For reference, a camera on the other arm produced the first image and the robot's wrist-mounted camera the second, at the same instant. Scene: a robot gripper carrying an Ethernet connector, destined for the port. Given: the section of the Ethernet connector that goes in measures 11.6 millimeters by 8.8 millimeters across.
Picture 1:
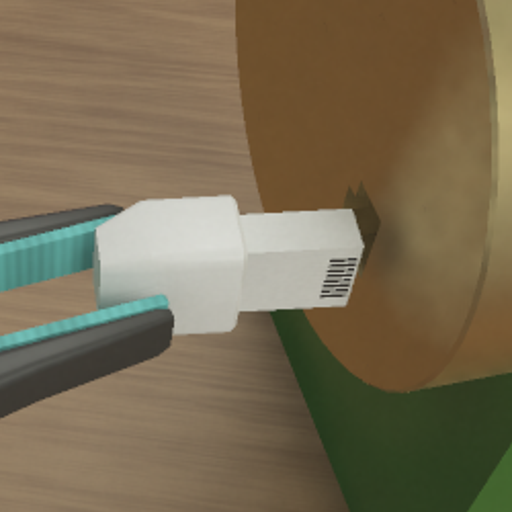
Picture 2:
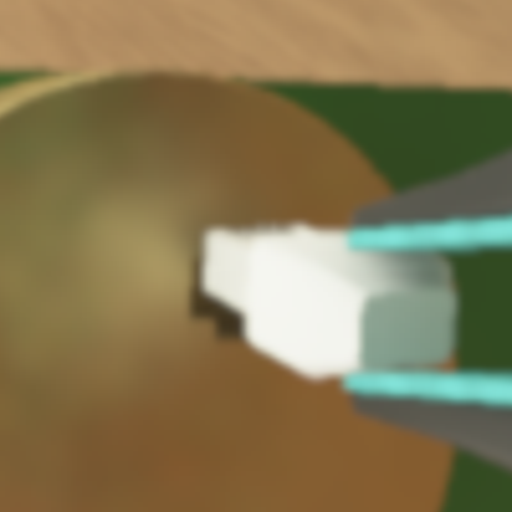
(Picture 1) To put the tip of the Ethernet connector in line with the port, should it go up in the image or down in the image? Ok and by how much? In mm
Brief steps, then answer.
Tip at (350, 257), port at (360, 230)
Gap along the axis ≈ 2.9 mm
Pushed straight in, it lands at (371, 254)
Its miss has a component of 24.8 px down in the image
Scale that way ≈ 7.64 px/mm
Offset = 24.8 / 7.64 = 3.2 mm
Answer: up, 3.2 mm
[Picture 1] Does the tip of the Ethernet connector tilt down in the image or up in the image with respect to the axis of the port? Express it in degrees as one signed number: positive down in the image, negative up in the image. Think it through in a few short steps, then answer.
Tip at (350, 257)
30 mm back along its center line: (119, 270)
If it were straight, that would be at (125, 298)
The difference has a component of 28.2 px up in the image
At about 7.74 px/mm, that's 28.2 / 7.74 = 3.6 mm
Its rear end leans asin(3.6 / 30) = 7° that way, so its tip points down in the image
Answer: 7
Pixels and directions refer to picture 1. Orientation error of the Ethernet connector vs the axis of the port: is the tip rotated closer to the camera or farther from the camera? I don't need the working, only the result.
closer
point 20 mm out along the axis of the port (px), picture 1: (213, 257)
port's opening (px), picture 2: (238, 289)
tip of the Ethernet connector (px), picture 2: (252, 257)
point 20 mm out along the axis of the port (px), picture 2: (325, 305)
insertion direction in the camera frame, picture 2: [-0.27, -0.09, 0.96]
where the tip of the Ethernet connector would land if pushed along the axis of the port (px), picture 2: (240, 255)
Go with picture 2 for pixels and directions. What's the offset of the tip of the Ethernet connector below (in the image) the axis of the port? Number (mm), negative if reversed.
-3.9
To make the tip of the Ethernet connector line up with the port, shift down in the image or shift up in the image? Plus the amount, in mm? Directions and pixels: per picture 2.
down, 3.9 mm
